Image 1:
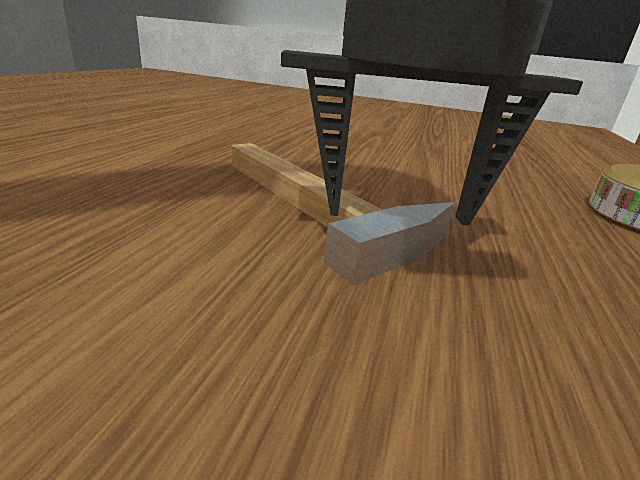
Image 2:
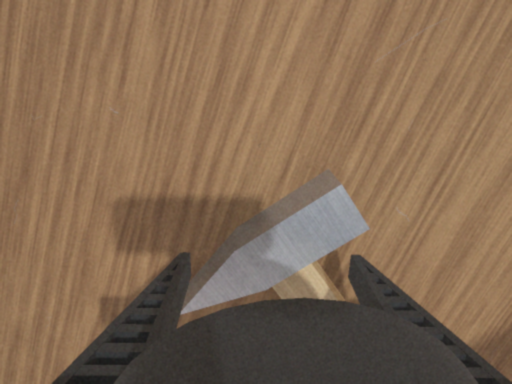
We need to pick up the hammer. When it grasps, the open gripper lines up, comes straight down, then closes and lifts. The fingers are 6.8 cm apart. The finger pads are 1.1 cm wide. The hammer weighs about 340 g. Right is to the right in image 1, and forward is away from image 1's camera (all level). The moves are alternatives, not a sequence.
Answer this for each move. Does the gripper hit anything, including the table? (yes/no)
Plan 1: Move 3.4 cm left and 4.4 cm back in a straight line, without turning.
no
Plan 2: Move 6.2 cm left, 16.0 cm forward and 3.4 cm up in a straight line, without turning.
no
